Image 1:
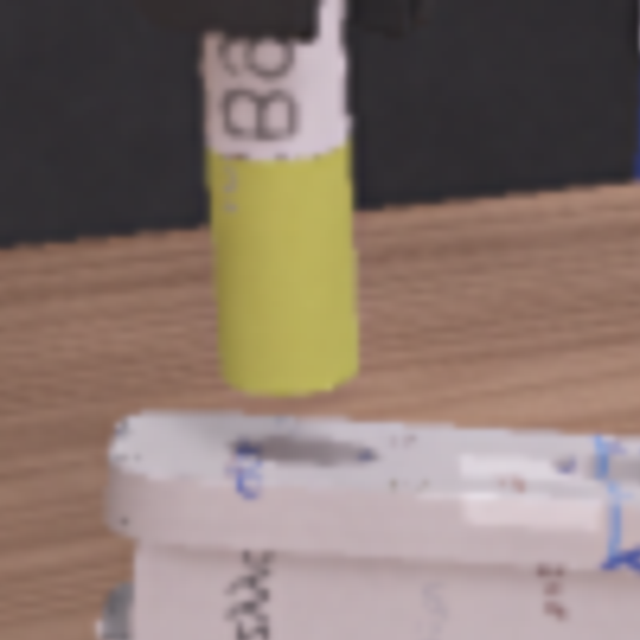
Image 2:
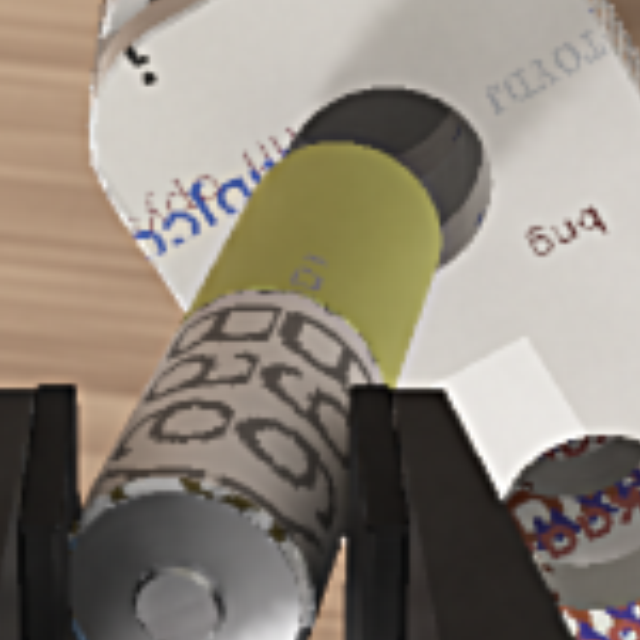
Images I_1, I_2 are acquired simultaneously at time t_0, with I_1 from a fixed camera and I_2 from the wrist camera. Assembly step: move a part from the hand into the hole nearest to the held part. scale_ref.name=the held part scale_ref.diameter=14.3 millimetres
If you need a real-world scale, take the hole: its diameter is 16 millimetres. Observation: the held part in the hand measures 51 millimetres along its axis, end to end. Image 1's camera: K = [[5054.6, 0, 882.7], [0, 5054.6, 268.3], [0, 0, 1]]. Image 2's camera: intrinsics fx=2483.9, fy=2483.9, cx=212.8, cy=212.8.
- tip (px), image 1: (289,373)
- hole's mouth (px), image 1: (302,450)
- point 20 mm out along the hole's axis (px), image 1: (315,261)
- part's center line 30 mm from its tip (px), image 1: (275,96)
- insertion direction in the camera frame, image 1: [-0.08, 0.99, 0.14]
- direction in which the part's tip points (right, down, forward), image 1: [0.01, 0.94, 0.33]
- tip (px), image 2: (343,233)
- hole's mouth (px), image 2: (385,187)
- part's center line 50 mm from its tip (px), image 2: (182,597)
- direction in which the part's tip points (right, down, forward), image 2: [0.22, -0.38, 0.90]
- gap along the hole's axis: 8.6 mm
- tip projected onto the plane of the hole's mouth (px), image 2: (337,187)
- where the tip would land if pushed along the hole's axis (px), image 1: (284,455)

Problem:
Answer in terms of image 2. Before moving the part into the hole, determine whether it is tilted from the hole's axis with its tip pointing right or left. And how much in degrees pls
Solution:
right, 13°

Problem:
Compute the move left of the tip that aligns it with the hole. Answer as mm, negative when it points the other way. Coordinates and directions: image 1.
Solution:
-1.9
